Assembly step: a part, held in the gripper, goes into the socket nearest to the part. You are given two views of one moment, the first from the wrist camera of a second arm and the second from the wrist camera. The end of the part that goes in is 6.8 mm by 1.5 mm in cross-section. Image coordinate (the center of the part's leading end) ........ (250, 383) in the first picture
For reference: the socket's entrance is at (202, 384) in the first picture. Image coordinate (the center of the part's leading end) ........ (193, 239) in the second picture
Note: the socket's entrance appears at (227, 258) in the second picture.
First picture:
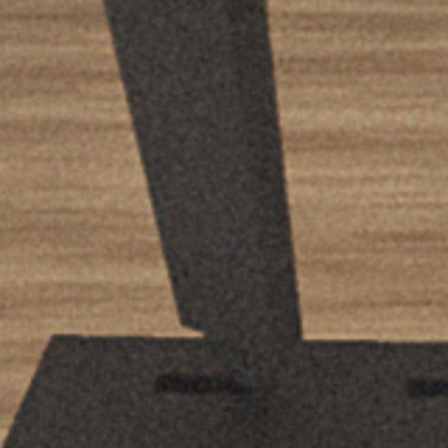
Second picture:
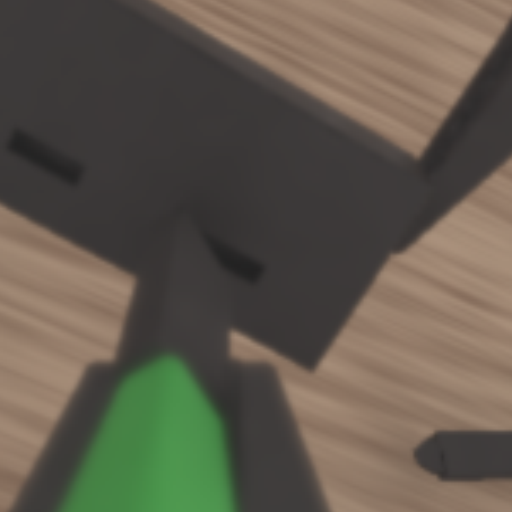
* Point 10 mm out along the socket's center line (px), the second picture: (226, 289)
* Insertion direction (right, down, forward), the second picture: [0.03, -0.43, 0.90]
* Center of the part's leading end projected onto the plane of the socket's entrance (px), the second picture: (193, 239)
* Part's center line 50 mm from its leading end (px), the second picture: (162, 479)
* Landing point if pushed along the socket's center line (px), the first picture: (250, 385)

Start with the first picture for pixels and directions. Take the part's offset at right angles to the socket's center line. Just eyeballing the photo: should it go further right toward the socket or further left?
It should go further left.

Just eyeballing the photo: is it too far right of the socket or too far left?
It's too far right.

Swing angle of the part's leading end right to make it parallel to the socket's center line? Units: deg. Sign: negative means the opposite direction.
0.0

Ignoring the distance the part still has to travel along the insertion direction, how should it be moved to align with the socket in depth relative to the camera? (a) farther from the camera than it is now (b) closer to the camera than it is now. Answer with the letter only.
a

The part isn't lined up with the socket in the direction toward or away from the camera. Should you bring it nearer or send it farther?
Farther

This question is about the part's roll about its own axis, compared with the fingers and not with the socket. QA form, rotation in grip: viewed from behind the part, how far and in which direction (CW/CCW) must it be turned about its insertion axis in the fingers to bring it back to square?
31.3° CW

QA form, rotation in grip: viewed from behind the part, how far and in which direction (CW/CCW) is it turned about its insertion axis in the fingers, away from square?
31.3° CCW
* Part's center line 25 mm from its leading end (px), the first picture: (191, 48)

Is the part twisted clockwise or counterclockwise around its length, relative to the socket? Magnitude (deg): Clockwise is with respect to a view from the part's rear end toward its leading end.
Clockwise, 29.3°

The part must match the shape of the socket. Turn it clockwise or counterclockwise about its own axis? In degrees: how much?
Counterclockwise, 29.3°
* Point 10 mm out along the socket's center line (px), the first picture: (177, 274)

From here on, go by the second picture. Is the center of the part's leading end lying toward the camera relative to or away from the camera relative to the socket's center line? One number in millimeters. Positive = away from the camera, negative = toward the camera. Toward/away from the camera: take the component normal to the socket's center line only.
-2

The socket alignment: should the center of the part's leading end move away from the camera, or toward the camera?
Away
